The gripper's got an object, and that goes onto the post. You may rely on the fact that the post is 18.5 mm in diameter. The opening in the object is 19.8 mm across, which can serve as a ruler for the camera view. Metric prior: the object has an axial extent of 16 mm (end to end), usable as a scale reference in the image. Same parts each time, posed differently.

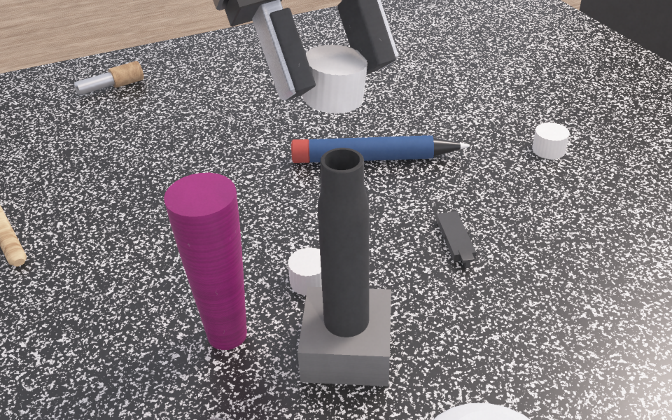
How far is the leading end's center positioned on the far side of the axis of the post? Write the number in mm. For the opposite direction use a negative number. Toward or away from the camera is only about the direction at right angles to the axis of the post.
-4
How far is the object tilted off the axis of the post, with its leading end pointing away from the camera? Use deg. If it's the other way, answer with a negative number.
0.8
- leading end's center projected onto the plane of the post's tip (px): (335, 164)
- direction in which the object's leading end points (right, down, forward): [-0.08, 0.77, 0.64]

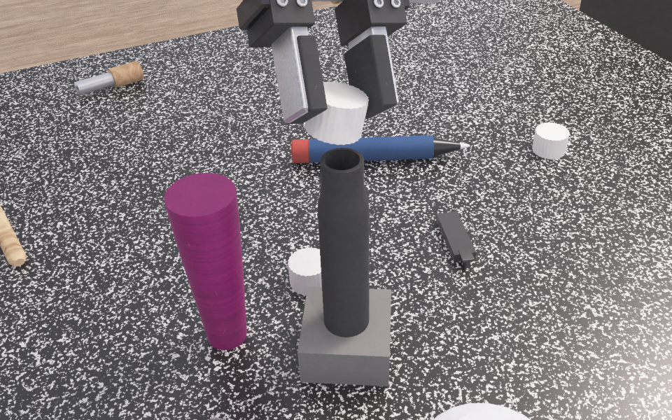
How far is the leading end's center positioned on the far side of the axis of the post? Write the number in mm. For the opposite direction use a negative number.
3
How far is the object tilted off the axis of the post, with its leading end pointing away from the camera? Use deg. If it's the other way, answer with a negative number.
-4.8
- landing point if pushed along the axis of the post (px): (333, 156)
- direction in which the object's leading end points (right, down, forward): [-0.17, 0.81, 0.55]

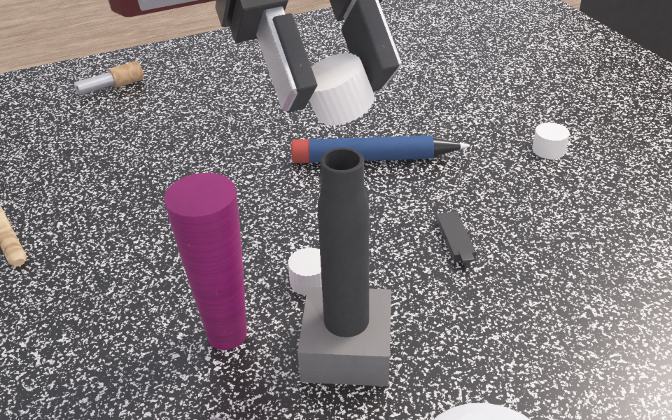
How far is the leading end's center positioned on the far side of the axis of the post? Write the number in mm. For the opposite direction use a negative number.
-5
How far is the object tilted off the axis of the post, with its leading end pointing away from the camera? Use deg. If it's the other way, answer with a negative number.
2.8
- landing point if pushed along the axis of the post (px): (346, 167)
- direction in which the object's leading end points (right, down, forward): [0.34, 0.70, 0.63]

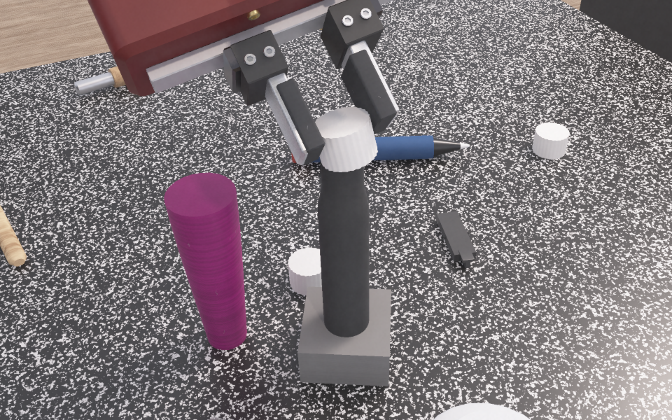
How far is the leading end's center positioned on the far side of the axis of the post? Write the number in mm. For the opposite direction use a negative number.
-4
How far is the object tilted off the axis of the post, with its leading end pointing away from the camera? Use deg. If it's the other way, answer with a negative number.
-2.8
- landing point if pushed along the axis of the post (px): (349, 164)
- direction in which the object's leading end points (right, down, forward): [0.22, 0.78, 0.58]

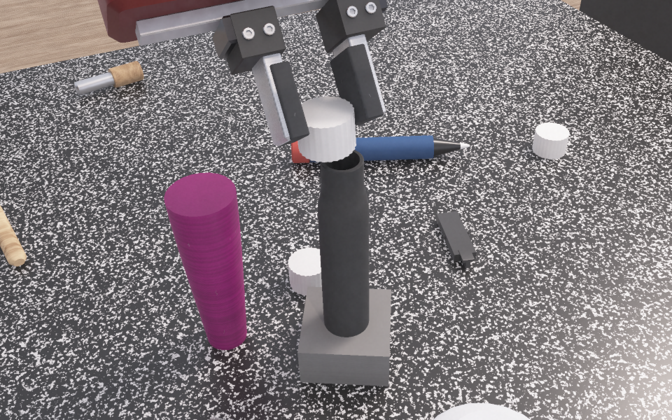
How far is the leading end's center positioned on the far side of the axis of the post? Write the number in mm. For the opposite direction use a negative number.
-2
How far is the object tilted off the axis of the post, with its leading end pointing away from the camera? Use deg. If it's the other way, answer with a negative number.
0.8
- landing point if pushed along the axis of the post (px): (328, 162)
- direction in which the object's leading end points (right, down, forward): [0.06, 0.76, 0.64]

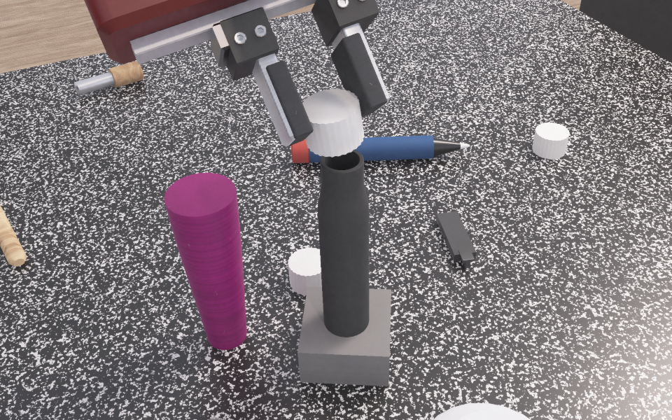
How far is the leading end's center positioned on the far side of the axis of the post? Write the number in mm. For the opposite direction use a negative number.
-2
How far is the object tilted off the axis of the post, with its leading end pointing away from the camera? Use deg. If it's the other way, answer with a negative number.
3.6
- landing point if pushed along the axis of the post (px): (336, 162)
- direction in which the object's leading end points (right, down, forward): [0.15, 0.72, 0.67]

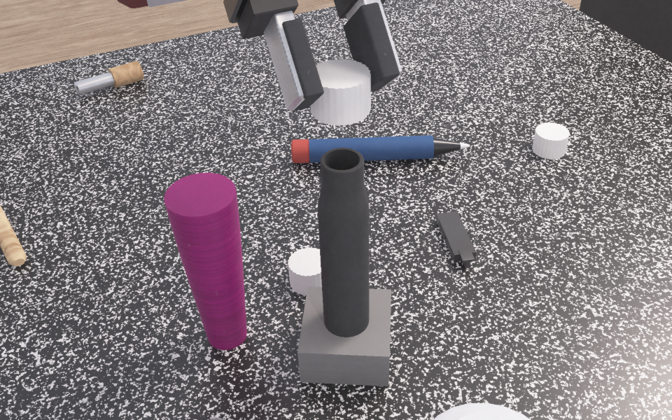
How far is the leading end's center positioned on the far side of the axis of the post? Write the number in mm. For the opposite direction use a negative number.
0
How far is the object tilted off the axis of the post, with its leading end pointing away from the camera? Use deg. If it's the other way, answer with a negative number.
0.0
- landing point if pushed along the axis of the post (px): (342, 159)
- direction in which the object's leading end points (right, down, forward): [0.02, 0.77, 0.63]

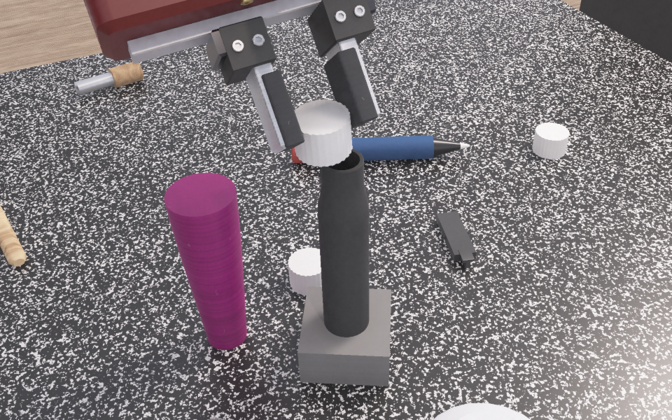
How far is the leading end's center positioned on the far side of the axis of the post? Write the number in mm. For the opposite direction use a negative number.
-1
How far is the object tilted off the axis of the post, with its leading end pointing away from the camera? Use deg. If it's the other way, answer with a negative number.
4.6
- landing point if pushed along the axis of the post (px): (324, 161)
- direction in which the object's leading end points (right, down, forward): [0.07, 0.72, 0.69]
